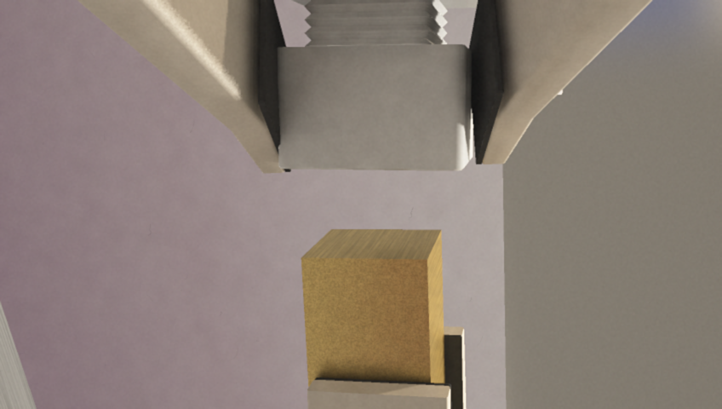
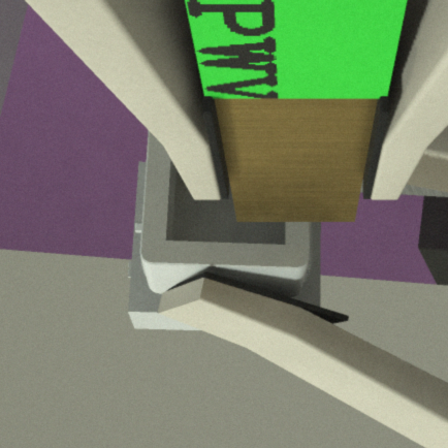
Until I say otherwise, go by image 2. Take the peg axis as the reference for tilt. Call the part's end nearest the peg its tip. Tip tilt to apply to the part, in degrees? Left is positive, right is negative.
+4.1°

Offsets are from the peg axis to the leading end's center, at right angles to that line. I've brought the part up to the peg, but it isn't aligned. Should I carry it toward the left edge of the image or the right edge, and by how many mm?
The right edge, 13 mm

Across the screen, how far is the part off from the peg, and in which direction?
13 mm to the left

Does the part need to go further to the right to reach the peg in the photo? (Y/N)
Y

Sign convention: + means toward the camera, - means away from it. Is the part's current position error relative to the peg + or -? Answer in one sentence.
The error is -.

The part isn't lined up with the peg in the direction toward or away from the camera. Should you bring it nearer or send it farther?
Nearer

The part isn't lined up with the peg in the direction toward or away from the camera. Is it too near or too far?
Too far
